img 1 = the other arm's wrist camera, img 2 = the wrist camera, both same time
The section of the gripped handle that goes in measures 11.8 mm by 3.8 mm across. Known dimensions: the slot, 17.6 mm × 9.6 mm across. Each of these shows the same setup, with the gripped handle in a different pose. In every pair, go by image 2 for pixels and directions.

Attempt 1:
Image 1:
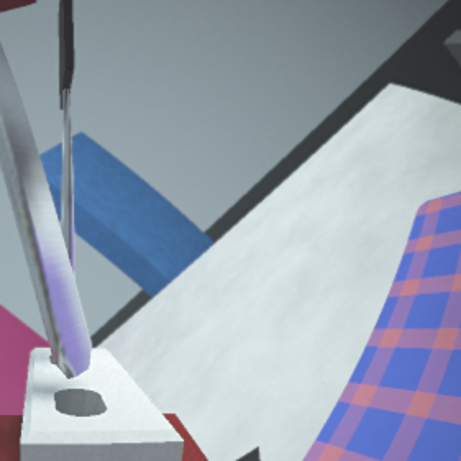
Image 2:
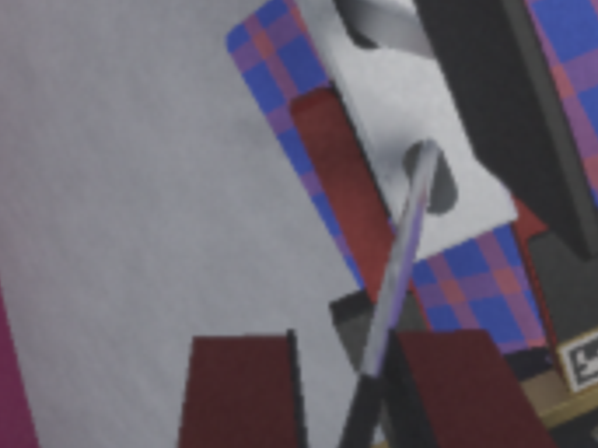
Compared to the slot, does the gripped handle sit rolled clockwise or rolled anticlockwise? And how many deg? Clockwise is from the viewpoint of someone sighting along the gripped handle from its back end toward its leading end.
clockwise, 35.6 deg
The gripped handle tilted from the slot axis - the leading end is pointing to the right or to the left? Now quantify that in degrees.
right, 14.7 deg
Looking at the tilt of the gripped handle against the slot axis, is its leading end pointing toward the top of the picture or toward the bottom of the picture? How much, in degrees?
up, 4.4 deg
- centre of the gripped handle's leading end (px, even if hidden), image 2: [426, 160]
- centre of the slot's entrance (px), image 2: [430, 178]

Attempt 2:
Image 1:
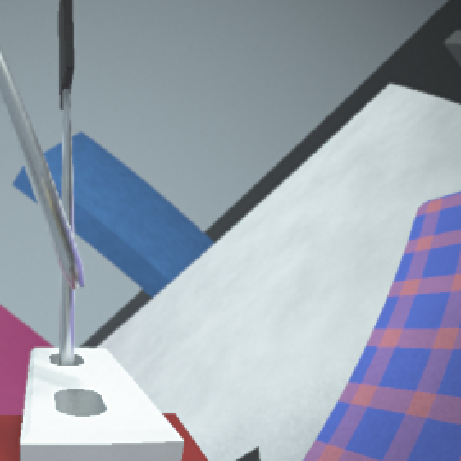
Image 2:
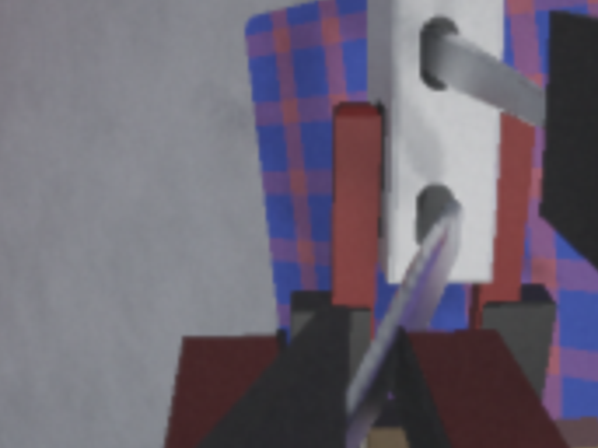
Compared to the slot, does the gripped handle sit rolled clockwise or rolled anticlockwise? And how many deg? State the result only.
clockwise, 0.2 deg
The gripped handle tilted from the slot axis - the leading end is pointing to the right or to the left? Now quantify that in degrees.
right, 18.5 deg
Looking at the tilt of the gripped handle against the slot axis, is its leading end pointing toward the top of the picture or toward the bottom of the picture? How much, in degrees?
down, 5.3 deg
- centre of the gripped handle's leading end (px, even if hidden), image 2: [455, 223]
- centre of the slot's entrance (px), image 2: [434, 218]

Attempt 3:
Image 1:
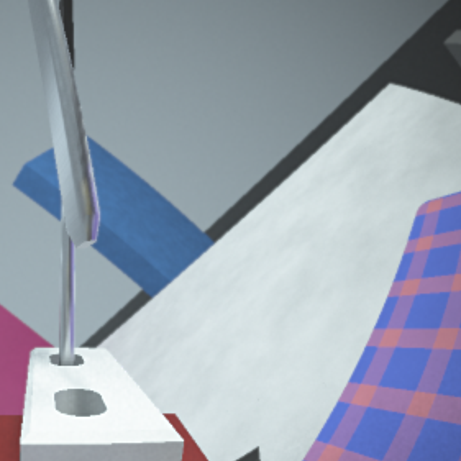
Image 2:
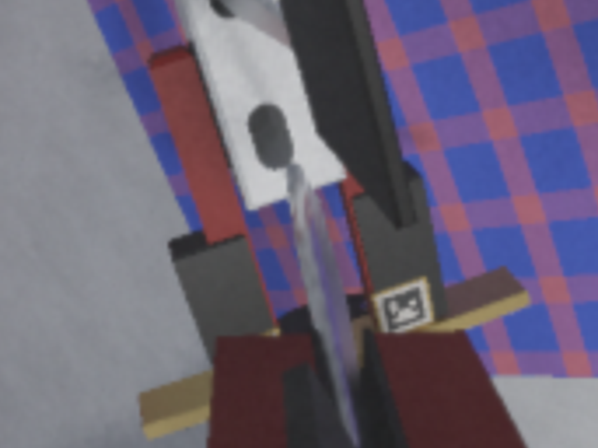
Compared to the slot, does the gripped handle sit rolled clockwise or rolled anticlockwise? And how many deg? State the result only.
anticlockwise, 11.1 deg
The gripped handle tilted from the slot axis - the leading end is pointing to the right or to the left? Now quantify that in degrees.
right, 9.3 deg
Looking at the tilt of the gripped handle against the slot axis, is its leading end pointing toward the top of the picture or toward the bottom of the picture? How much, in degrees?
down, 4.5 deg
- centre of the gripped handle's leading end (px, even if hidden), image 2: [301, 183]
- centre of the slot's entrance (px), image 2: [271, 137]

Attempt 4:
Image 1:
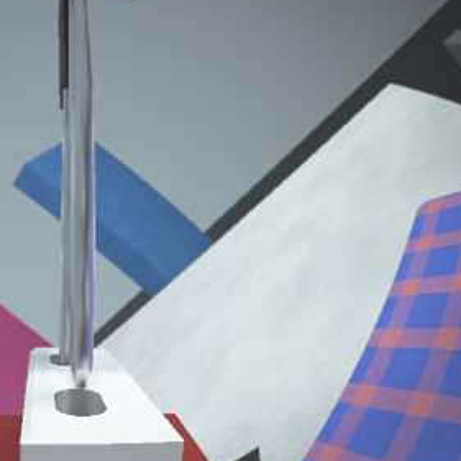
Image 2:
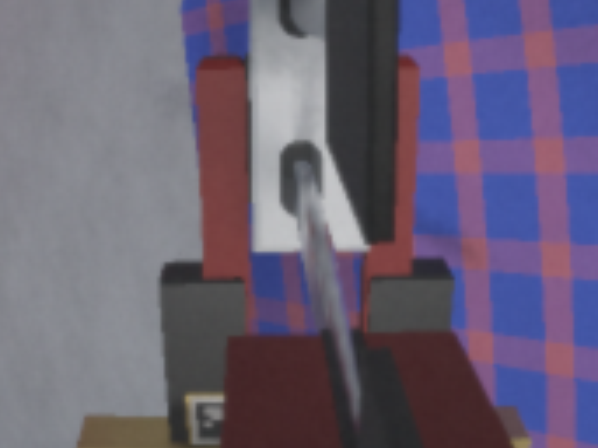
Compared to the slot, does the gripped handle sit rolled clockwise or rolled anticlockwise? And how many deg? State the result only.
0.0 deg
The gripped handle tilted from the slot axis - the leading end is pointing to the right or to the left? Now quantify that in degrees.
0.0 deg
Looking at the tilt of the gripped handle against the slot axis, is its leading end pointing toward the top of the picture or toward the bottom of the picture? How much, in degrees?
0.0 deg
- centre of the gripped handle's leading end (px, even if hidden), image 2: [302, 183]
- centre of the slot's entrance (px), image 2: [301, 179]

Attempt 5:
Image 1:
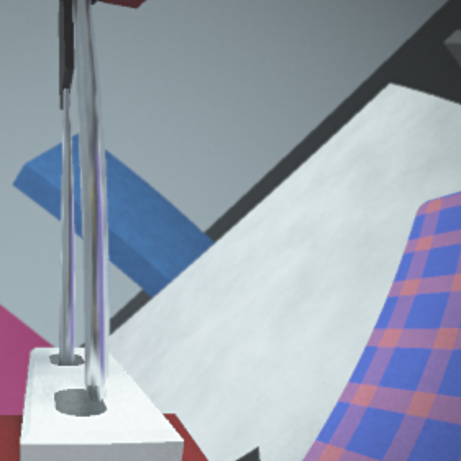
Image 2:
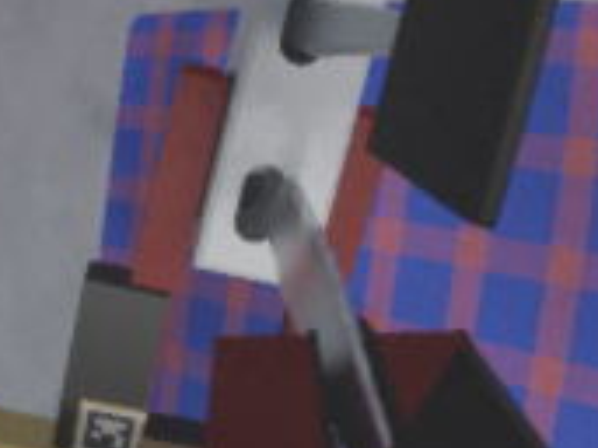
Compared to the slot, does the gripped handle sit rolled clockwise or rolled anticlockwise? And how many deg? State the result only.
clockwise, 15.1 deg
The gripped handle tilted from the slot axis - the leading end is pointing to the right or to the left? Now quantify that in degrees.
right, 2.3 deg
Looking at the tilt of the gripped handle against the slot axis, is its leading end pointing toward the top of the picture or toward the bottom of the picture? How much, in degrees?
up, 1.3 deg
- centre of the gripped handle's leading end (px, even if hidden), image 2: [280, 198]
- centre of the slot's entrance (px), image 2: [260, 204]
